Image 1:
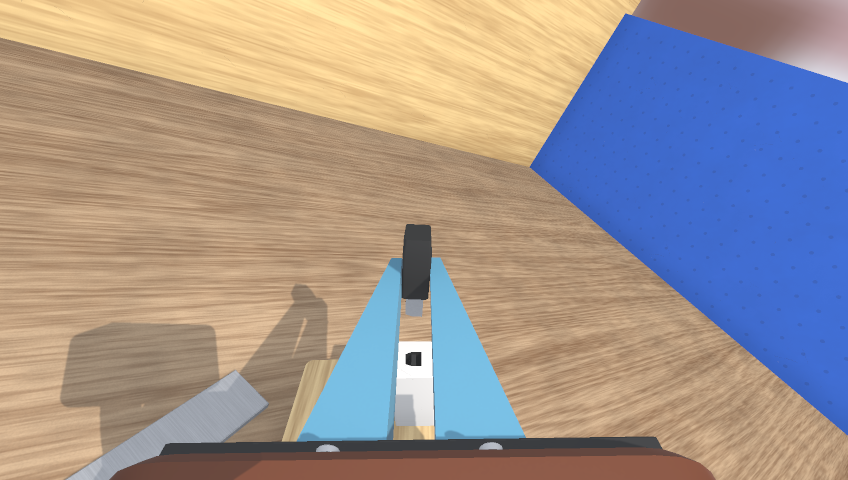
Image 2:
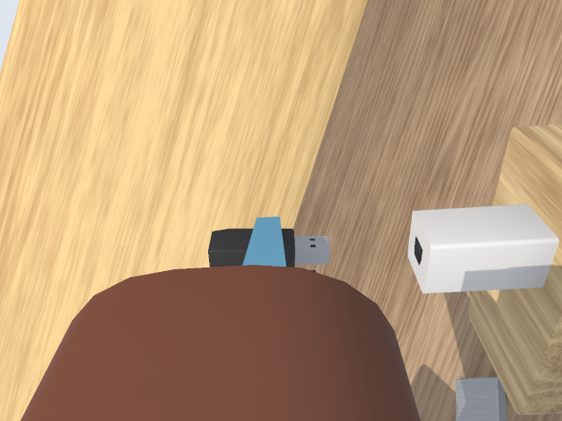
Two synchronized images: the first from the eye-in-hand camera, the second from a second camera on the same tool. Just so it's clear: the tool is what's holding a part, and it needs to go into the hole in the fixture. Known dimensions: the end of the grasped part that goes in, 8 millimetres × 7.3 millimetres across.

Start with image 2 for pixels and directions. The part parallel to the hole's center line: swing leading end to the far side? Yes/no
No
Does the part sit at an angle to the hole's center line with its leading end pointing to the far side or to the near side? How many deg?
Far side, 3°
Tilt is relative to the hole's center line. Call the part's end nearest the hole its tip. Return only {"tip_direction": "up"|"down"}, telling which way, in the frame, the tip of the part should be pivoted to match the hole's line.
{"tip_direction": "up"}
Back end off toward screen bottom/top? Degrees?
Toward screen top, 3°
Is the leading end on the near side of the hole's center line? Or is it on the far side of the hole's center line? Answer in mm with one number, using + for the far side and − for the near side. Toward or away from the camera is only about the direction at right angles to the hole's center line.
+0.7
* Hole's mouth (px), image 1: [413, 358]
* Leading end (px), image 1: [413, 310]
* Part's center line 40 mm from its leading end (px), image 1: [418, 233]
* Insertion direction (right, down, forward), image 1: [0.01, 0.84, 0.55]
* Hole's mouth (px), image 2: [418, 251]
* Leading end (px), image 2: [328, 251]
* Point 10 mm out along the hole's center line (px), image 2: [388, 253]
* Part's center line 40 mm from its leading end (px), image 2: [213, 251]
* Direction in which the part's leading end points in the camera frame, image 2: [1.00, 0.00, 0.01]
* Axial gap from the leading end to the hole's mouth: 30.4 mm
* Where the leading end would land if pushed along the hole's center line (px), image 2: [417, 246]
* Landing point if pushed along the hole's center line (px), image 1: [415, 356]
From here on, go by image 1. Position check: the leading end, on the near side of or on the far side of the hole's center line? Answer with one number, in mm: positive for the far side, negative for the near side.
+1.6
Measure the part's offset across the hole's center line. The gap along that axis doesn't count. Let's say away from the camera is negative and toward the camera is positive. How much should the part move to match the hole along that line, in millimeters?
+1.6 mm
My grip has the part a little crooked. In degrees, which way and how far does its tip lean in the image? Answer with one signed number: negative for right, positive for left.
4°
